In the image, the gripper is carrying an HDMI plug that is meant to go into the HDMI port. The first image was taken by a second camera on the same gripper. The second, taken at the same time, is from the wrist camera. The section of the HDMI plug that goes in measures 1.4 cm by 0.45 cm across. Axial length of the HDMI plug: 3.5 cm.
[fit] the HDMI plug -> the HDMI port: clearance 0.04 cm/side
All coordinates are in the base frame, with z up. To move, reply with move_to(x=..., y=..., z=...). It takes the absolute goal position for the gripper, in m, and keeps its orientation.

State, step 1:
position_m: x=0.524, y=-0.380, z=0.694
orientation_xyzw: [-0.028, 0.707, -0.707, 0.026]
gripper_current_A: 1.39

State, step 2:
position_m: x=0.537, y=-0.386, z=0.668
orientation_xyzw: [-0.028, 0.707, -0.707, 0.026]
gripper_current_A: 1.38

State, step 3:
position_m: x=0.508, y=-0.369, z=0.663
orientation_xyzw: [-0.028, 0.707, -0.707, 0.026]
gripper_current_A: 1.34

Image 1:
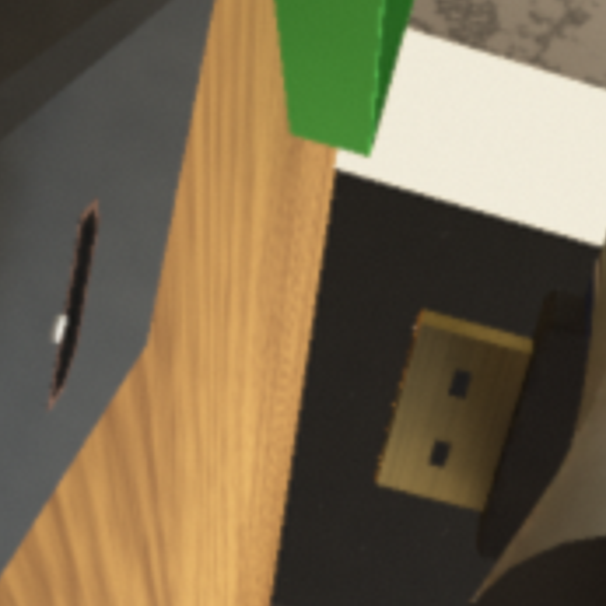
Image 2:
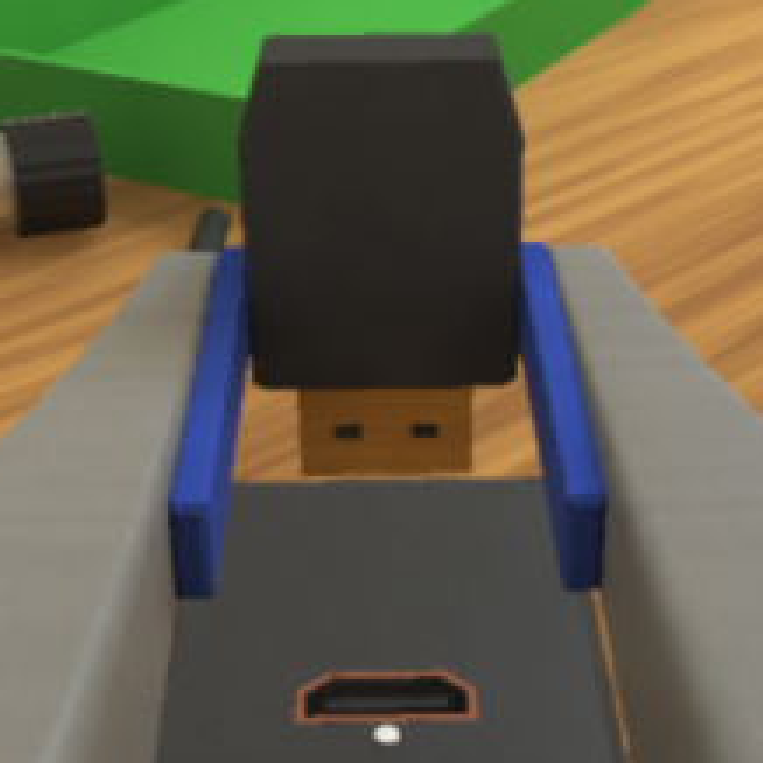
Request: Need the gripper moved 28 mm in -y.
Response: move_to(x=0.508, y=-0.397, z=0.663)

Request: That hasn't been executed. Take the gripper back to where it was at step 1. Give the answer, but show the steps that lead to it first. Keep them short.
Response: Now at x=0.508, y=-0.369, z=0.663
Move by x=0.016, y=-0.011, z=0.031
x: 0.508 + 0.016 = 0.524
y: -0.369 - 0.011 = -0.380
z: 0.663 + 0.031 = 0.694
Answer: move_to(x=0.524, y=-0.380, z=0.694)
